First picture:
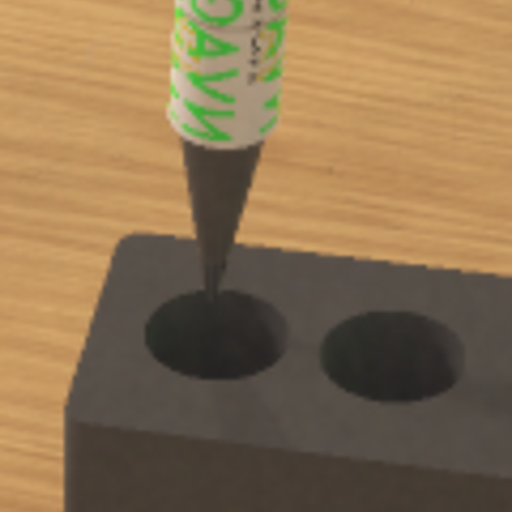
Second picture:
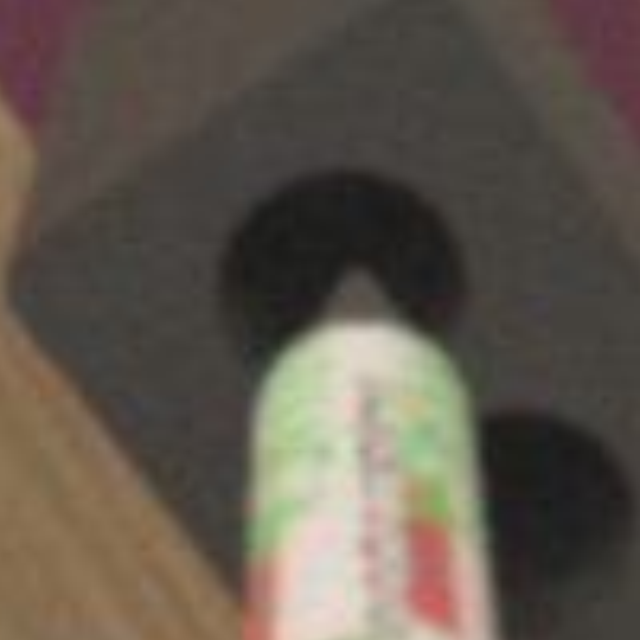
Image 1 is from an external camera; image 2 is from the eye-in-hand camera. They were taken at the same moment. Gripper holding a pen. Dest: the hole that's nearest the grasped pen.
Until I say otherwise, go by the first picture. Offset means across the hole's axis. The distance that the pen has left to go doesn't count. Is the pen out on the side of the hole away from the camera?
Yes
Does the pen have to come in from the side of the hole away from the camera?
Yes
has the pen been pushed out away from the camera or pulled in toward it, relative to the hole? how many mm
pushed out away from the camera, 1.9 mm
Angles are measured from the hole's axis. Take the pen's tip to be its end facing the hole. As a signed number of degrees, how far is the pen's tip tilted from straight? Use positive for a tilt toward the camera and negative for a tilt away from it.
-2°
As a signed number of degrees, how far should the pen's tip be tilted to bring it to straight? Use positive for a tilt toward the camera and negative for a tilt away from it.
+2°
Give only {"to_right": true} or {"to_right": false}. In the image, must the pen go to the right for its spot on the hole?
{"to_right": true}
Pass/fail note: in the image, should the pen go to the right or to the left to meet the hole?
To the right
